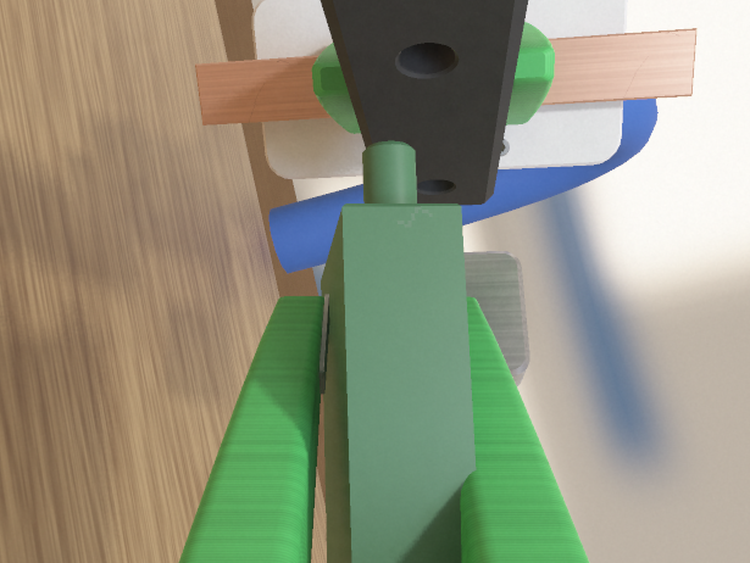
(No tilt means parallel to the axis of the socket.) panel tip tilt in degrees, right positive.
-2
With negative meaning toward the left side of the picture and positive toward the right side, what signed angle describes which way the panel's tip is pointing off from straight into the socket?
-2°
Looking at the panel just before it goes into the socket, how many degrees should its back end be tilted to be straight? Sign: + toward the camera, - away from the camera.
+6°
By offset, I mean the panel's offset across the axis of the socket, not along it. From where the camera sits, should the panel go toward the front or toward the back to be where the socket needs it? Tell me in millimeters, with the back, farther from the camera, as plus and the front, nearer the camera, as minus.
+0.7 mm
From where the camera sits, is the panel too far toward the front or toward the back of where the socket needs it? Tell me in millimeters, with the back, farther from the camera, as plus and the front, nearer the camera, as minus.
-0.7 mm
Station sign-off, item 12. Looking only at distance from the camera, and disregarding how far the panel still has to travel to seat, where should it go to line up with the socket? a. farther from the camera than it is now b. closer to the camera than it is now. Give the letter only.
a
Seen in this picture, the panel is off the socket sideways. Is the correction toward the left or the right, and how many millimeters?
Toward the right, 9.9 mm
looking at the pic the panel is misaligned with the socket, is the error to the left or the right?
to the left
